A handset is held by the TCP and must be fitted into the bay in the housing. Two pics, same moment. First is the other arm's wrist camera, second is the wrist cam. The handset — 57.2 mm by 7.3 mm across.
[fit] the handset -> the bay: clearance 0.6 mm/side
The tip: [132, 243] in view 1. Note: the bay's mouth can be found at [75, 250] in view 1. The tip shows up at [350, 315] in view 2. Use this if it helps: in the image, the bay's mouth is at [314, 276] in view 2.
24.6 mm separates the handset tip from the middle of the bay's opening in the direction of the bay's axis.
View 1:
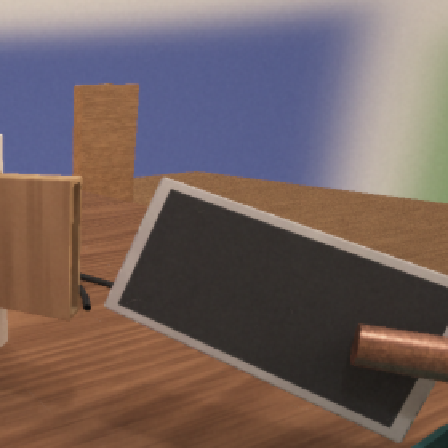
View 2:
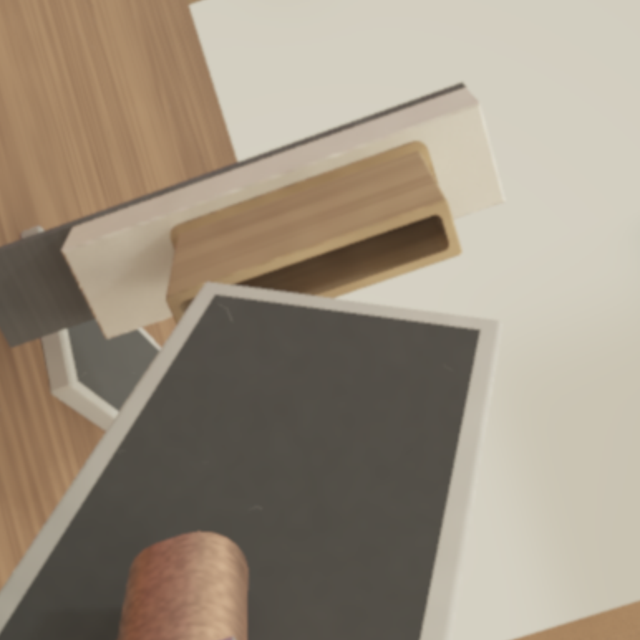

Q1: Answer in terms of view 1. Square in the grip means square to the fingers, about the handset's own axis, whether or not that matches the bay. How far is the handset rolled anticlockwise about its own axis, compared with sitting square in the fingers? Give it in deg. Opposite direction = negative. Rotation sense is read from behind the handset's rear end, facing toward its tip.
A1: -21.1
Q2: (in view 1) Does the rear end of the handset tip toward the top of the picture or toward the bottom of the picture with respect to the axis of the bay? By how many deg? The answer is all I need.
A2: down, 16.3 degrees
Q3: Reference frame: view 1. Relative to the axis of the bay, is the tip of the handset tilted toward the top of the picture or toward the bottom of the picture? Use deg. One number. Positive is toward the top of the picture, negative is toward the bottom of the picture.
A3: 16.3
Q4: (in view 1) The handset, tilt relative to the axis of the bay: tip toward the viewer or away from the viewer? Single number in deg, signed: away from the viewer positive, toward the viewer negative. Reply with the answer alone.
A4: -6.7
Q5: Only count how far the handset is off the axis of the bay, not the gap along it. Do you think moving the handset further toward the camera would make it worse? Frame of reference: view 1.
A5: Yes
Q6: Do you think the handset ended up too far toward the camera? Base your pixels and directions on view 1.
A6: Yes
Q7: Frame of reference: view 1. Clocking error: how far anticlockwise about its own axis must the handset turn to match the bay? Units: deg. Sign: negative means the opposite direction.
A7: 20.9
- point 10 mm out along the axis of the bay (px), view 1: [97, 253]
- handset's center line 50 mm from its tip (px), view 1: [258, 294]
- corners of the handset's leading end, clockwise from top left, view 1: [161, 178], [162, 181], [105, 304], [103, 305]
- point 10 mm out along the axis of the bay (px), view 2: [316, 293]
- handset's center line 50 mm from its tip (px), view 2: [284, 478]
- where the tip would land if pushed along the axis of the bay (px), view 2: [340, 269]
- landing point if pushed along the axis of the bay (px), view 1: [76, 237]
